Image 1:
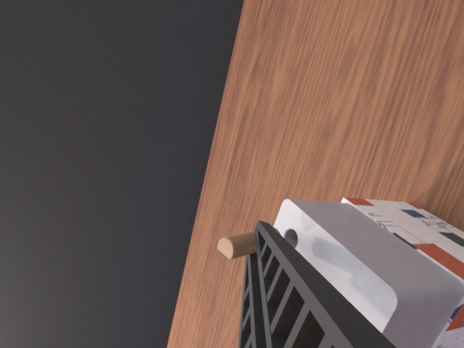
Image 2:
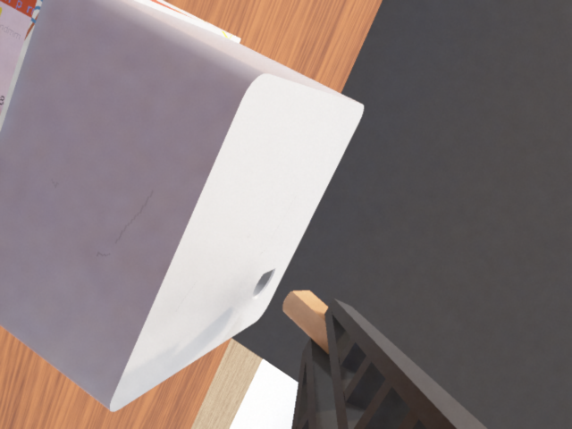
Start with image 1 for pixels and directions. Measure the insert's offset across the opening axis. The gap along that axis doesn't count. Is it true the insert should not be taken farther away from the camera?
Yes

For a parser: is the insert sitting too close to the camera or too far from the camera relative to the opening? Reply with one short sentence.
It is too far from the camera.

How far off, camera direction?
1 mm too far from the camera.

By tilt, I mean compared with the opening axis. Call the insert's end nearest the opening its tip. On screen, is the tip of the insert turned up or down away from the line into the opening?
up

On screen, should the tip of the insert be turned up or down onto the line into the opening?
down

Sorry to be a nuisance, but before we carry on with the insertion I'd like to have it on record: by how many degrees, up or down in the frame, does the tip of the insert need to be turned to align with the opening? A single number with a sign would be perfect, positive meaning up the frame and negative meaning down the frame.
-9°

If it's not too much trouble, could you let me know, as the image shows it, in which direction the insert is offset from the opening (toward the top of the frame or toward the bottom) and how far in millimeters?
Toward the top of the frame, 1 mm

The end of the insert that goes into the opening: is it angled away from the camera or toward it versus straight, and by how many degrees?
Away from the camera, 17°

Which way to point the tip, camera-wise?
Toward the camera.

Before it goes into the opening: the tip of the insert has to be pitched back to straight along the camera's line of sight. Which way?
Toward the lens
